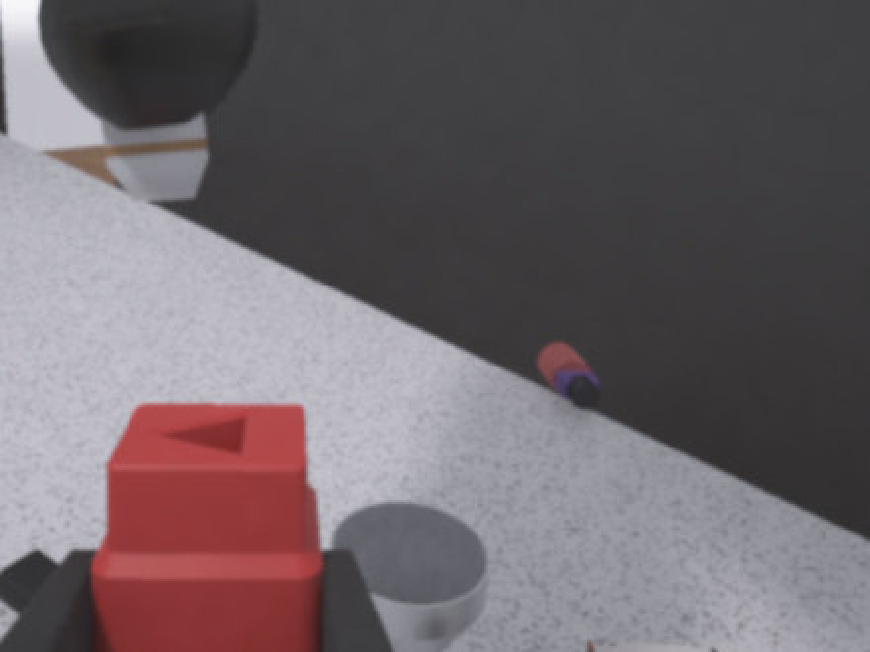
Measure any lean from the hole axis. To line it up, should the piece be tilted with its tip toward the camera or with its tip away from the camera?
Tilt it 4° with its tip toward the camera.
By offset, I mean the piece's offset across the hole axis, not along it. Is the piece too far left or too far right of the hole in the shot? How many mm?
Left, 4.9 mm
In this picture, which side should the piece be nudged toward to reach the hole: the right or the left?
It should be nudged toward the right.
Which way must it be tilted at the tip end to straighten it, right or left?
left
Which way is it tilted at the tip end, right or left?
right
